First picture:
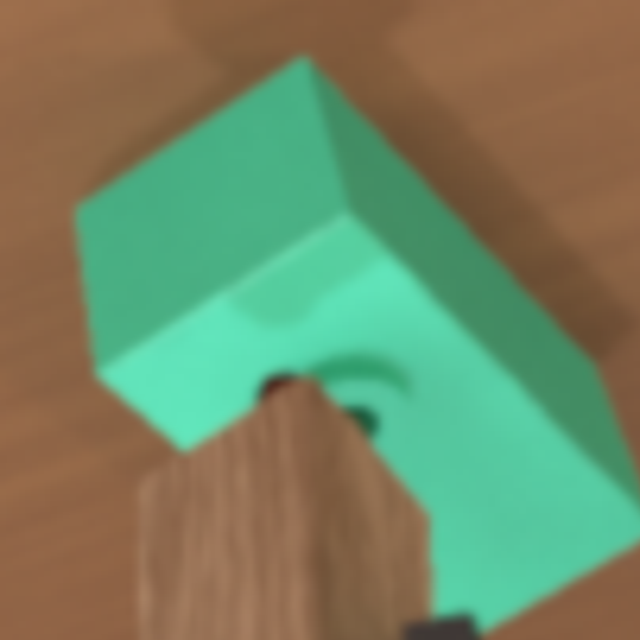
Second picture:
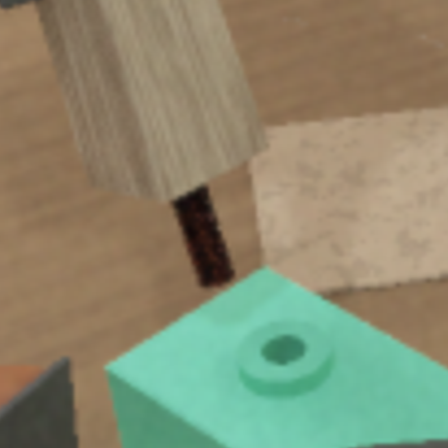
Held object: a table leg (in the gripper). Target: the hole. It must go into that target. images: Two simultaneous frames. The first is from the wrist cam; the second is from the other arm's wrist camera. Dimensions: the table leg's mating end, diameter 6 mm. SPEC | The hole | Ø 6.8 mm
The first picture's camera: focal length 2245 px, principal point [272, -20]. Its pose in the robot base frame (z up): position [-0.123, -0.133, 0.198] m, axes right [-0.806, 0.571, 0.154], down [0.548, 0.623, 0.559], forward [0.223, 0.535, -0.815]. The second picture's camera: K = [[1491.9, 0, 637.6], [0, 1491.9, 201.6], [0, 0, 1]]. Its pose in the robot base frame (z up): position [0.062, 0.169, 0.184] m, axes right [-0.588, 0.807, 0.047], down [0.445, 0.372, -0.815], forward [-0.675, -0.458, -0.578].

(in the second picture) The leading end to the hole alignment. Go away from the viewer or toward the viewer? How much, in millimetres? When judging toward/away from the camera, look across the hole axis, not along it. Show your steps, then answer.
The second picture: leading end at [217, 280], hole at [283, 349]
The first picture: leading end at [284, 394], hole at [349, 428]
Let g be the gap along the axis, d the offset away from the second picture's camera, and s the offset to the right in the second picture
s ≈ -8.5 mm
In the second picture it looks 12.1 mm out along the axis: 0.76 g + 0.65 d + 0.02 s = 12.1
In the first picture it looks -4.8 mm out along the axis: 0.73 g - 0.67 d + 0.16 s = -4.8
Solving: g = 6.1 mm, d = 11.8 mm
Final answer: Toward, 11.8 mm
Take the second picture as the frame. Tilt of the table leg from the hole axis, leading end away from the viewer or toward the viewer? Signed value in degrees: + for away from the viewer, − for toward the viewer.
-14
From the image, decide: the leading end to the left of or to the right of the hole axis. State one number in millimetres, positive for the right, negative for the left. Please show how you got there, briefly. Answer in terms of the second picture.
Leading end at [217, 280], hole at [283, 349]
Gap along the axis ≈ 6.0 mm
Pushed straight in, it lands at [221, 310]
Its miss has a component of 56.5 px to the left
Scale that way ≈ 6.67 px/mm
Offset = 56.5 / 6.67 = 8.5 mm
Final answer: -8.5
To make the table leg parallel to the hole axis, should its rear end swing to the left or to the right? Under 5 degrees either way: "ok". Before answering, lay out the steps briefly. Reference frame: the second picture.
Leading end at [217, 280]
30 mm back along its center line: [158, 101]
If it were straight, that would be at [192, 116]
The difference has a component of 33.1 px to the left
At about 7.18 px/mm, that's 33.1 / 7.18 = 4.6 mm
Its rear end leans asin(4.6 / 30) = 9° that way, so its leading end points to the right
Final answer: Right
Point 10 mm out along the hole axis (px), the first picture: [366, 498]
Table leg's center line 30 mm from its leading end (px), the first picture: [287, 570]
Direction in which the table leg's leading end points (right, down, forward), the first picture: [0.00, -0.34, 0.94]
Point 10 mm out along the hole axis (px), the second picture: [277, 299]
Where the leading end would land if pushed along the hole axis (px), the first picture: [274, 353]
